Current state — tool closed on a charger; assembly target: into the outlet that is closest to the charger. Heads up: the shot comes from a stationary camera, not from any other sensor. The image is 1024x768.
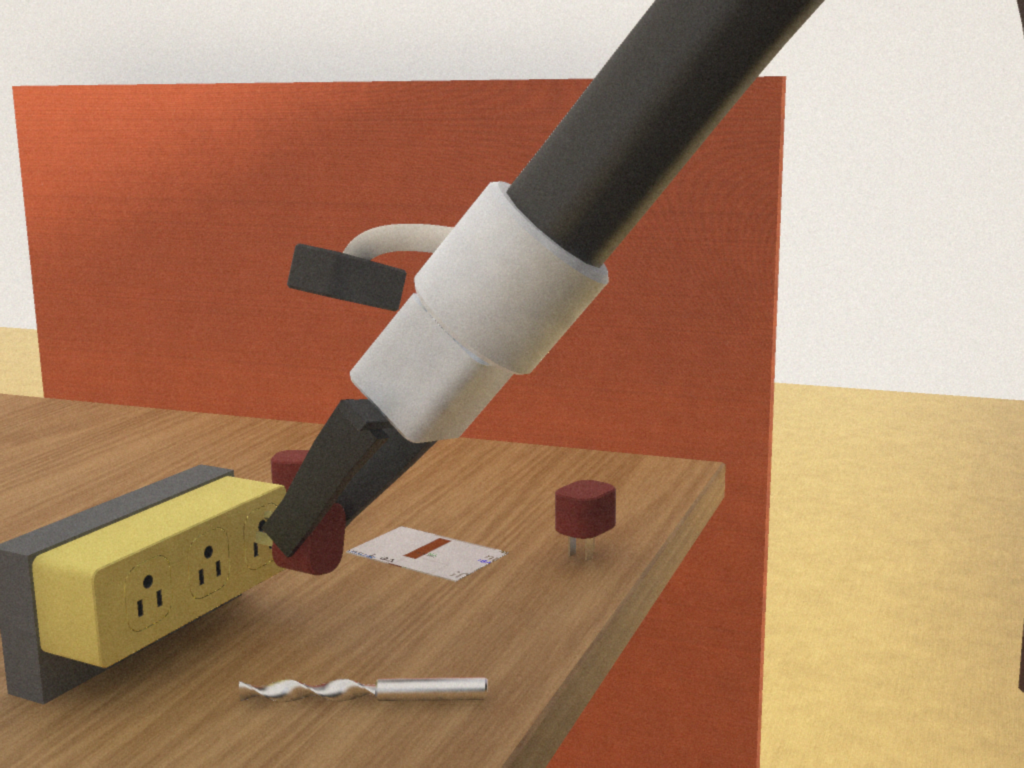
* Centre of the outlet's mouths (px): [262, 536]
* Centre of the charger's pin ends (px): [265, 525]
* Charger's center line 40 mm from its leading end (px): [324, 538]
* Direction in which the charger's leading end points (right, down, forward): [-0.86, -0.11, 0.50]
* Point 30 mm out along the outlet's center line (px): [308, 545]
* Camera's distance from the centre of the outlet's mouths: 68.3 cm
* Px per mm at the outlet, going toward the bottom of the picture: 1.9
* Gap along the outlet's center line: 1 mm
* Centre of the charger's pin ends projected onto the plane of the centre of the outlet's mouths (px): [264, 525]
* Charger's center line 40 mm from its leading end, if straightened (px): [326, 537]
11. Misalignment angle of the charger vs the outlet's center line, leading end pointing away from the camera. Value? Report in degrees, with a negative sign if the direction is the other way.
+3
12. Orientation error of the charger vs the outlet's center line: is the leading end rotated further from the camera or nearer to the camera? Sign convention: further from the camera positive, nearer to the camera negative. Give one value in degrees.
+3
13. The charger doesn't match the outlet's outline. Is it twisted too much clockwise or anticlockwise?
clockwise
